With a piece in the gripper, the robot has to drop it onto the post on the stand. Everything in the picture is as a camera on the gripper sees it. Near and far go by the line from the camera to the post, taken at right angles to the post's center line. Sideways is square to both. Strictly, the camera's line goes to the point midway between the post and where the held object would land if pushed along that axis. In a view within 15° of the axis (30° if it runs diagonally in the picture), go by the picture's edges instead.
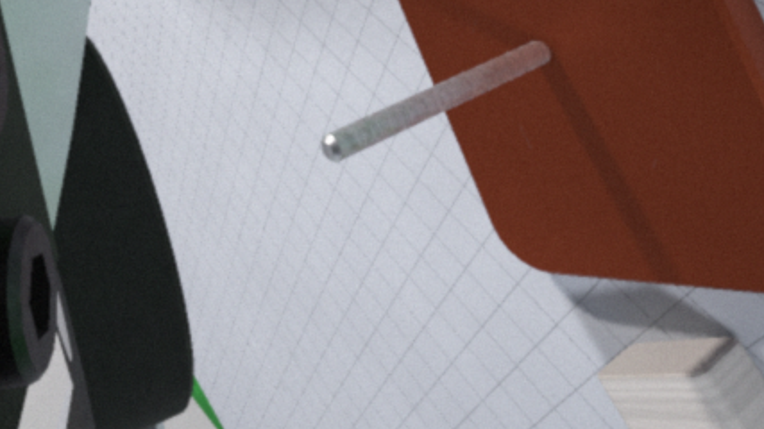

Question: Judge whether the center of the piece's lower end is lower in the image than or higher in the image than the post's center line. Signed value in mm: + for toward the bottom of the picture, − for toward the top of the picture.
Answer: -4.0
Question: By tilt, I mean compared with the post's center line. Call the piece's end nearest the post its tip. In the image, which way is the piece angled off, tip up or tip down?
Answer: Tip down
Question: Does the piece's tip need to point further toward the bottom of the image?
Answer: No
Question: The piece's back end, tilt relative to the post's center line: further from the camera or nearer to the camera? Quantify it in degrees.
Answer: further, 7 deg
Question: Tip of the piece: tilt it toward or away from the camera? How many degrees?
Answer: Away, 7°
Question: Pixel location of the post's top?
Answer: (326, 150)
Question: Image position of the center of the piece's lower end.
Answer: (120, 205)
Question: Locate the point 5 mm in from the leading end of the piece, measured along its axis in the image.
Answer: (77, 220)
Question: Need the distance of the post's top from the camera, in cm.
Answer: 9.3 cm
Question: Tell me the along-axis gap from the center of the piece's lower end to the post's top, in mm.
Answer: 28.4 mm
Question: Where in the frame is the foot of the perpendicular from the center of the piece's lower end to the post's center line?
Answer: (132, 240)
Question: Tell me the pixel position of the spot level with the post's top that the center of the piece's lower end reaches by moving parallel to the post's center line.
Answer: (315, 120)
